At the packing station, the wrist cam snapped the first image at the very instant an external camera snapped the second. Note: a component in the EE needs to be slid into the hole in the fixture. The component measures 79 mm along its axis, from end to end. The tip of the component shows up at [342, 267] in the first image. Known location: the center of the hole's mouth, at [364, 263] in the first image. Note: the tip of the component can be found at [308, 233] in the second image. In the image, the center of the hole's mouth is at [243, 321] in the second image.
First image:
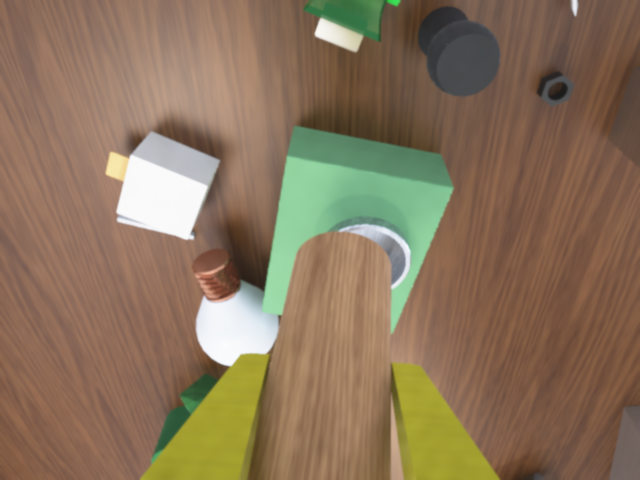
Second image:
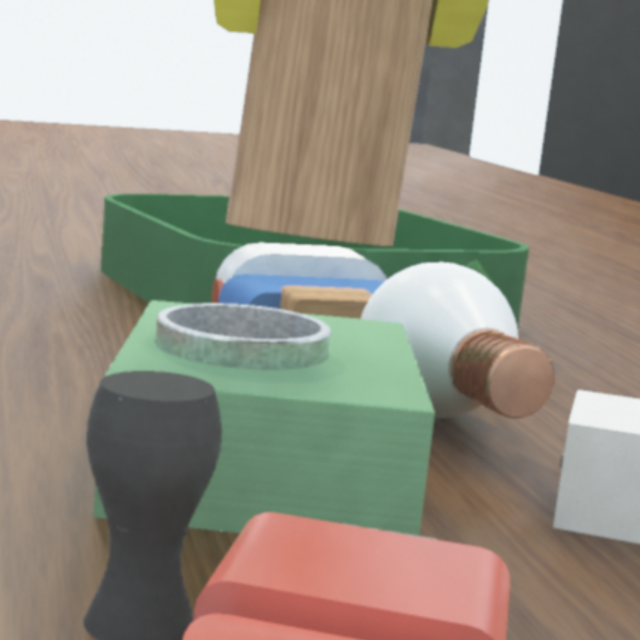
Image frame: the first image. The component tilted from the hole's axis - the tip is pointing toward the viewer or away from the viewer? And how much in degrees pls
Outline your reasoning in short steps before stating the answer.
Tip at [342, 267]
50 mm back along its center line: [325, 416]
If it were straight, that would be at [340, 407]
The difference has a component of 10.4 px away from the viewer
At about 2.47 px/mm, that's 10.4 / 2.47 = 4.2 mm
Its rear end leans asin(4.2 / 50) = 5° that way, so its tip points toward the viewer
=> Toward, 5°
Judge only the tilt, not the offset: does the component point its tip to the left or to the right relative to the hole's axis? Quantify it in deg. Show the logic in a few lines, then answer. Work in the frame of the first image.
Tip at [342, 267]
50 mm back along its center line: [325, 416]
If it were straight, that would be at [340, 407]
The difference has a component of 16.4 px to the left
At about 4.23 px/mm, that's 16.4 / 4.23 = 3.9 mm
Its rear end leans asin(3.9 / 50) = 4° that way, so its tip points to the right
=> Right, 4°
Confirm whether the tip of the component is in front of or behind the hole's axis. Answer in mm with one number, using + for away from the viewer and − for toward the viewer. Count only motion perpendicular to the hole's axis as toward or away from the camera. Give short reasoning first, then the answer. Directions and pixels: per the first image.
The first image: tip at [342, 267], hole at [364, 263]
The second image: tip at [308, 233], hole at [243, 321]
Let g be the gap along the axis, d the offset away from the first image's camera, and s the offset to the right in the first image
s ≈ -7.5 mm
In the first image it looks 1.2 mm out along the axis: 0.64 g + 0.77 d + 0.03 s = 1.2
In the second image it looks 17.4 mm out along the axis: 0.98 g + 0.2 d - 0.04 s = 17.4
Solving: g = 20.6 mm, d = -15.2 mm
=> -15.2
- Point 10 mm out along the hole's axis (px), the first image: [364, 281]
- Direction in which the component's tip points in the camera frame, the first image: [0.13, -0.64, 0.75]
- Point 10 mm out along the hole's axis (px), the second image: [247, 272]
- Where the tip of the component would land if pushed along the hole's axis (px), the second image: [298, 340]
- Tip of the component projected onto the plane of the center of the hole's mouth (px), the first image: [342, 230]
